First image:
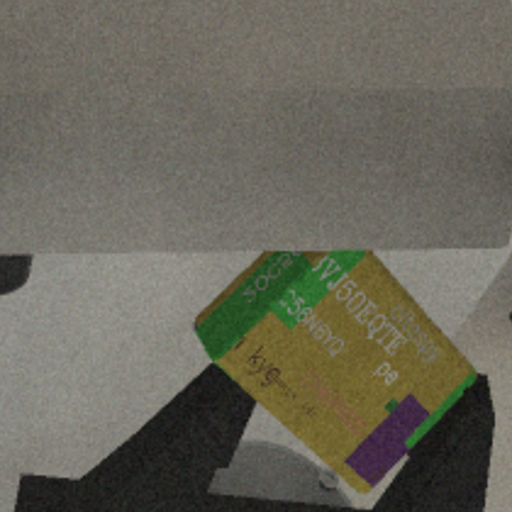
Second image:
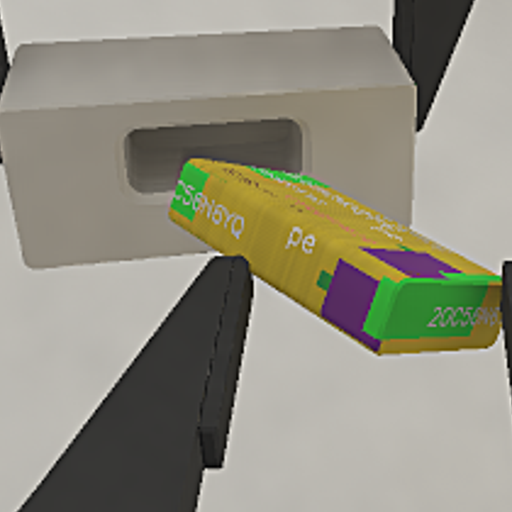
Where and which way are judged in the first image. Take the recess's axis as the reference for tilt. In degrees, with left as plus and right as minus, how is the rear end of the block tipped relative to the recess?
-33°
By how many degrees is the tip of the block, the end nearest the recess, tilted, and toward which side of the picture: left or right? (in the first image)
33° to the left
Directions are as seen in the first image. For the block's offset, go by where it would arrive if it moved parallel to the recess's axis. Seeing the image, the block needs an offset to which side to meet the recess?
The left
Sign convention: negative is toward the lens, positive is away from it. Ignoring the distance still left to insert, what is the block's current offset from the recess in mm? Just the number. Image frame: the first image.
-2.2
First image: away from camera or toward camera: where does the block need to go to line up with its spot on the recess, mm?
away from camera, 2.2 mm
